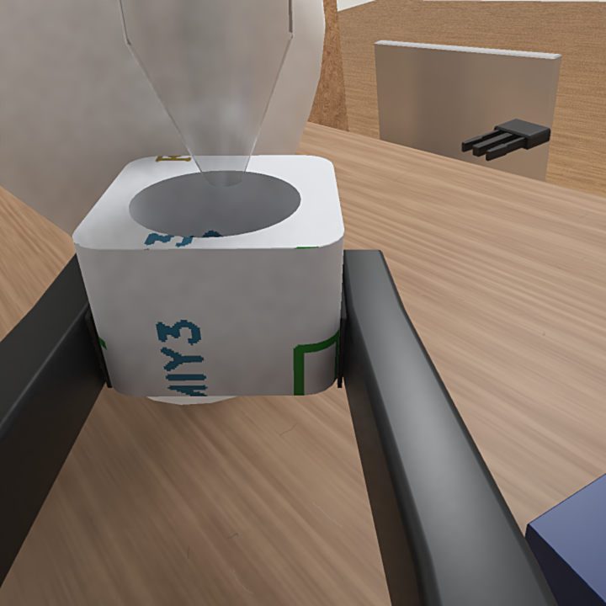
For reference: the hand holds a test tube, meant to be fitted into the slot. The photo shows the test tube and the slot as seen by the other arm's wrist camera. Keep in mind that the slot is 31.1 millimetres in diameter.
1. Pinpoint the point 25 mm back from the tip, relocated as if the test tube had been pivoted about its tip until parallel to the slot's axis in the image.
x=212, y=36
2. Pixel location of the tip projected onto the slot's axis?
x=215, y=194
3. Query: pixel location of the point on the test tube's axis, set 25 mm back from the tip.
x=210, y=36
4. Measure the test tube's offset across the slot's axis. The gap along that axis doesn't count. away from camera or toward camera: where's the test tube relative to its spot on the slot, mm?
away from camera, 7 mm
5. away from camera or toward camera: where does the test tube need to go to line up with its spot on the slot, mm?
toward camera, 7 mm
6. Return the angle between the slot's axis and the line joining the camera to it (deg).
68 degrees
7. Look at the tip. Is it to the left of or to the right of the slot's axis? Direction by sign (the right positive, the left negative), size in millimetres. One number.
2
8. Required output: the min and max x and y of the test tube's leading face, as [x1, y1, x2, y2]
[206, 173, 242, 186]
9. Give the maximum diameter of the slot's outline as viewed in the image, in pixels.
172 px
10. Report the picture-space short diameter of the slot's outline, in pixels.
66 px
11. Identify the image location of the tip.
x=224, y=179
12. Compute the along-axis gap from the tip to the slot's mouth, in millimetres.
1 mm
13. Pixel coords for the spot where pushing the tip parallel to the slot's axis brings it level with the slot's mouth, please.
x=224, y=185
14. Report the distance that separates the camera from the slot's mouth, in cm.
10.1 cm
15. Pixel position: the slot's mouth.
x=216, y=199
